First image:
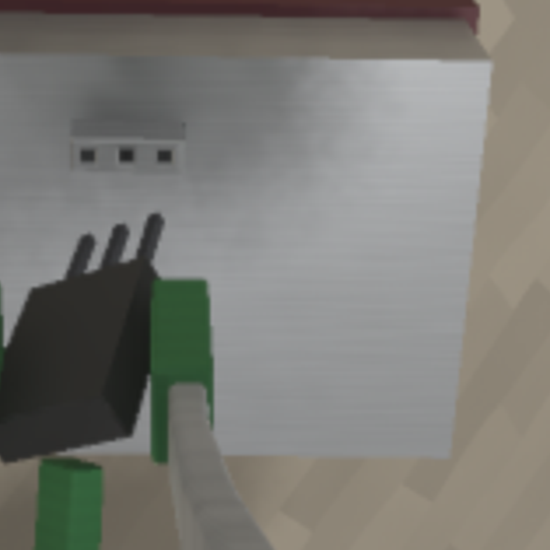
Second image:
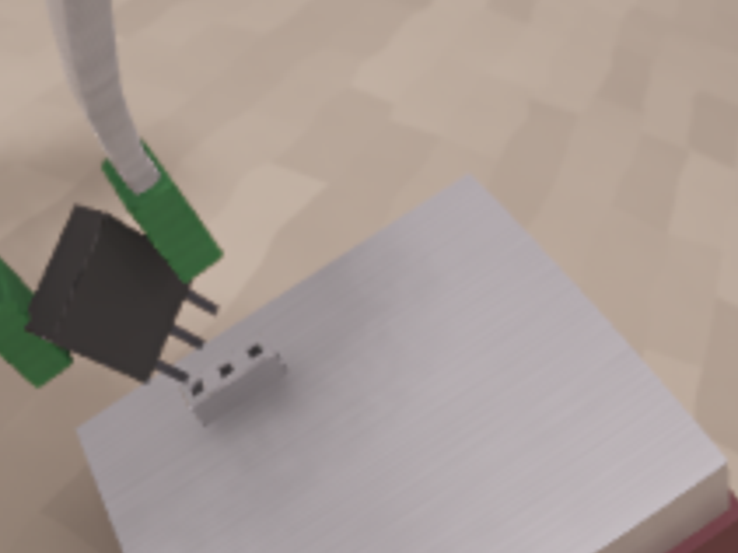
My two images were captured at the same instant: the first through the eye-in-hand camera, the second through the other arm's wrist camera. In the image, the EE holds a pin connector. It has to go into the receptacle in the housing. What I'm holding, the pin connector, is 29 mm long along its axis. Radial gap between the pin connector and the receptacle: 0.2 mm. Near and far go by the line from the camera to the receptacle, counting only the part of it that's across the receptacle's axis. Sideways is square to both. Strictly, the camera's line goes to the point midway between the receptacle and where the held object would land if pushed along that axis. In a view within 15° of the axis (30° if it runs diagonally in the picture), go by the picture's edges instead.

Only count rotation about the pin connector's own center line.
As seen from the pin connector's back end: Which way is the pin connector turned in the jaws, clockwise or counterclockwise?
counterclockwise
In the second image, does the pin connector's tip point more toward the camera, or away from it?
away
